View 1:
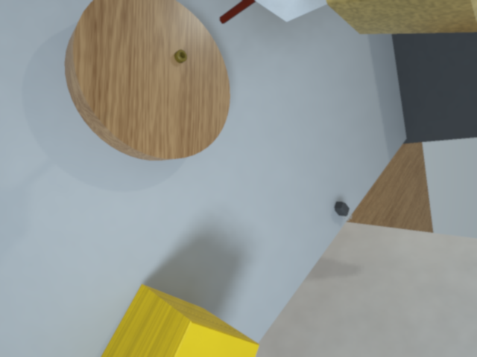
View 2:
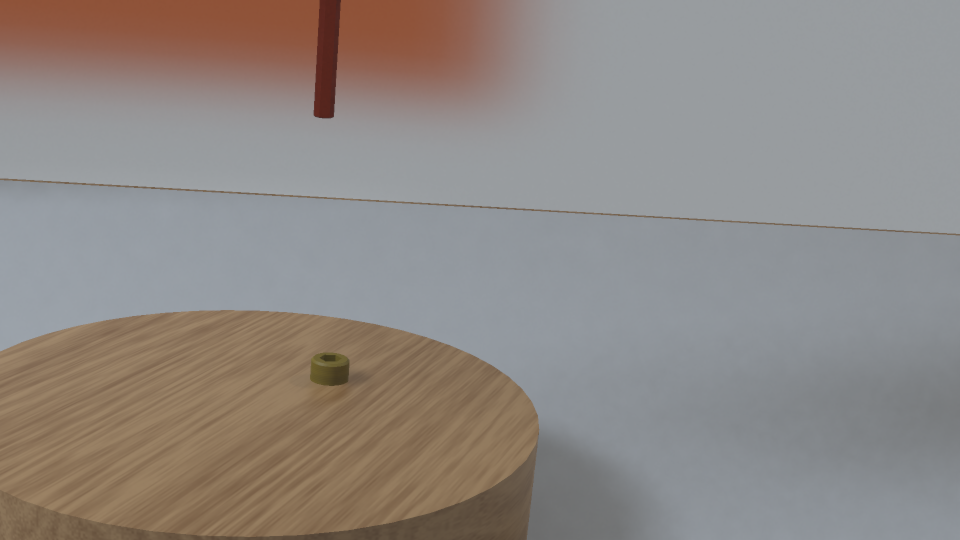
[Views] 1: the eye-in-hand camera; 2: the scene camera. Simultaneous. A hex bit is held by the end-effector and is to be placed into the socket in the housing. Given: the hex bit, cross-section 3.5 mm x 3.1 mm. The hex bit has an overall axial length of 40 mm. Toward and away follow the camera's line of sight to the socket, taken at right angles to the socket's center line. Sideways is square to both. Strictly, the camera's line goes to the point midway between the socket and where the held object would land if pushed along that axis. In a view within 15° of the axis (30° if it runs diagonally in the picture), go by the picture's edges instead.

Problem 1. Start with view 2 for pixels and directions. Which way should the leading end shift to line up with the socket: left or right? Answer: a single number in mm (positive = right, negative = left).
4
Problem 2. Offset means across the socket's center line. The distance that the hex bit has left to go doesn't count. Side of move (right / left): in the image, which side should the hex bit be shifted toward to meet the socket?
Right
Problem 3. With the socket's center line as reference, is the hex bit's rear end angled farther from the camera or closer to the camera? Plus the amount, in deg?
0 degrees
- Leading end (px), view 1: (221, 20)
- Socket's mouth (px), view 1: (182, 55)
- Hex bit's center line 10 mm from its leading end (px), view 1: (235, 10)
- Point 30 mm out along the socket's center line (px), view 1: (211, 35)
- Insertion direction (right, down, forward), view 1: [-0.68, 0.00, 0.74]
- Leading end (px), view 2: (323, 117)
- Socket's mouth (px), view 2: (330, 358)
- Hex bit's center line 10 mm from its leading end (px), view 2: (327, 58)
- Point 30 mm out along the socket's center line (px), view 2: (340, 196)
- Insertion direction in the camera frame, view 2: [-0.09, 0.96, 0.26]
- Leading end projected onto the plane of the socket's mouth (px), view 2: (310, 354)
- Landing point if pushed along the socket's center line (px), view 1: (176, 53)
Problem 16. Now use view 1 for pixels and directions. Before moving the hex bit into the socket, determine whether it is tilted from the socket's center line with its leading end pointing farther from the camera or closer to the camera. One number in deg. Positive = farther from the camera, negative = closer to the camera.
0
